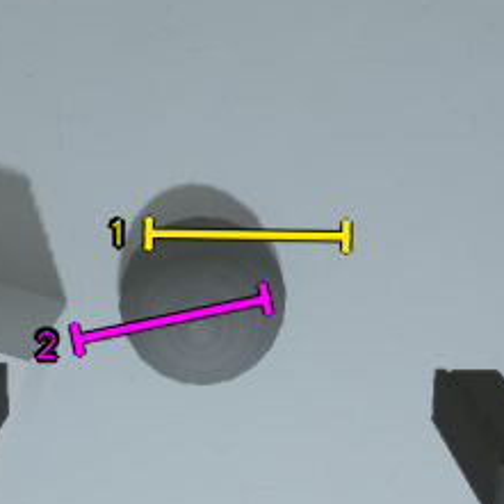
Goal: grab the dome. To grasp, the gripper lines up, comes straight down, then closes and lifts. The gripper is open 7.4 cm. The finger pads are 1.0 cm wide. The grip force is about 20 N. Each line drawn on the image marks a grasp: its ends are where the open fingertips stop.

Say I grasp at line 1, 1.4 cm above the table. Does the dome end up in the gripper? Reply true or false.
false
